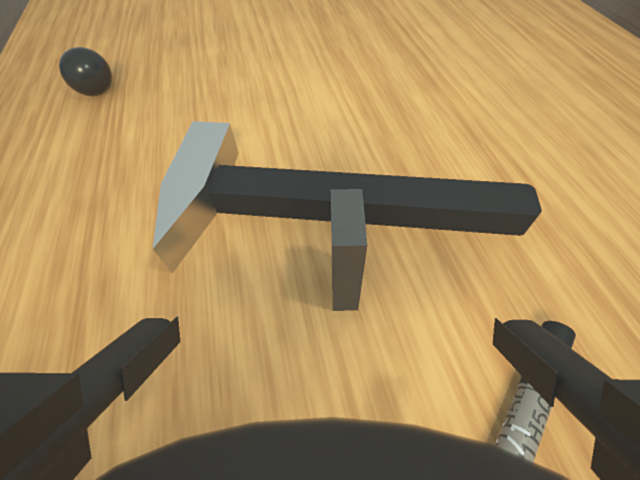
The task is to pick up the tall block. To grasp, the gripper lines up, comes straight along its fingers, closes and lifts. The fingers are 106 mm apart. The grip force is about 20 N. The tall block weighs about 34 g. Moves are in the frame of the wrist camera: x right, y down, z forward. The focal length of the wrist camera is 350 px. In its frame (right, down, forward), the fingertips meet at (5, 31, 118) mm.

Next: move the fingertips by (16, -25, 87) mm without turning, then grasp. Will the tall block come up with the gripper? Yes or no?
Yes
